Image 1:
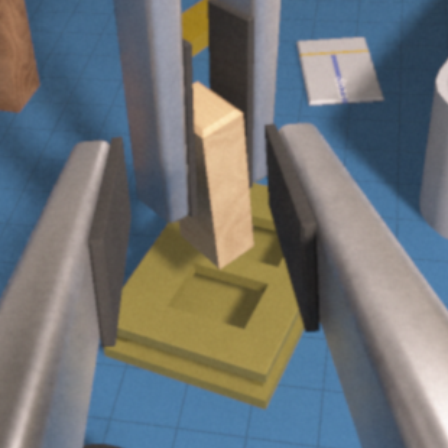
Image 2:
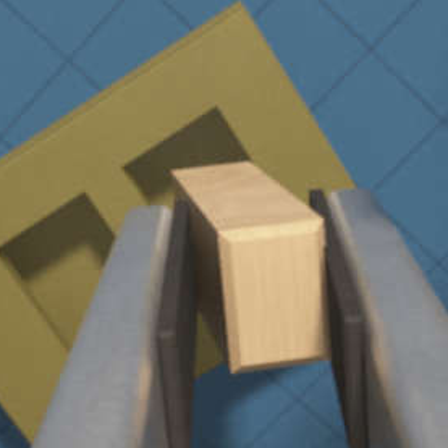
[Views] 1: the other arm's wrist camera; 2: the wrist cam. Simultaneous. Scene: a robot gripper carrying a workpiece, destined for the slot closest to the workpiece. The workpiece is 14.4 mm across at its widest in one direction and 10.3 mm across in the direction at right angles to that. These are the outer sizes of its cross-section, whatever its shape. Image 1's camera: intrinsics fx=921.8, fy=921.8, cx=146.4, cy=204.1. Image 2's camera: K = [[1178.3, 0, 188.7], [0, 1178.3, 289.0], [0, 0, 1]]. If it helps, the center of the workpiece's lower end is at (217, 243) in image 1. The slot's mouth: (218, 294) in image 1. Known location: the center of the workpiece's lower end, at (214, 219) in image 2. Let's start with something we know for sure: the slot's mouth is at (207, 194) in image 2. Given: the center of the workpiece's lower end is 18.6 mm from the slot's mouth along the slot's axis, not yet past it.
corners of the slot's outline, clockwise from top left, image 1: (194, 263), (269, 283), (244, 329), (167, 306)
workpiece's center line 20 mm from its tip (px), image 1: (209, 184)
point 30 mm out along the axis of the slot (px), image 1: (213, 202)
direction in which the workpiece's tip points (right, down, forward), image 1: [0.14, 0.68, 0.72]
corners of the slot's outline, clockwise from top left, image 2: (121, 167), (216, 105), (291, 221), (197, 279)
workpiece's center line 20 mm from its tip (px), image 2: (239, 250)
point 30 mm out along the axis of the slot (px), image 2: (215, 251)
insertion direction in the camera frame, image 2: [-0.02, -0.31, 0.95]
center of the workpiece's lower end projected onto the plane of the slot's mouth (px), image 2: (209, 187)
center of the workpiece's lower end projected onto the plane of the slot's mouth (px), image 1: (219, 298)

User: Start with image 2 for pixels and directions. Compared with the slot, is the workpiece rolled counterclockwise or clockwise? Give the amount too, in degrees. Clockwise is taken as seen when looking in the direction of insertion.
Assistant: 28° clockwise

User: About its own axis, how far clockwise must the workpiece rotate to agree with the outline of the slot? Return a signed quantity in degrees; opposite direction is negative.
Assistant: -28

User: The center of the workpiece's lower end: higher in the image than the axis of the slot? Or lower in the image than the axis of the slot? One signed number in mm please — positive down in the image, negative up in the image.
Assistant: -1

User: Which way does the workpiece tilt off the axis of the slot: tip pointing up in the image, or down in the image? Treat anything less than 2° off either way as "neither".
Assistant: down

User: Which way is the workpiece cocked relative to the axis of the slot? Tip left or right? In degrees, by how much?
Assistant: 6° left

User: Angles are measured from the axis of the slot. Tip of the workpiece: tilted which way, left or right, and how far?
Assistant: 6° to the left

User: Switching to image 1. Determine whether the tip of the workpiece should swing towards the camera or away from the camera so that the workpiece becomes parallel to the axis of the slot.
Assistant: towards
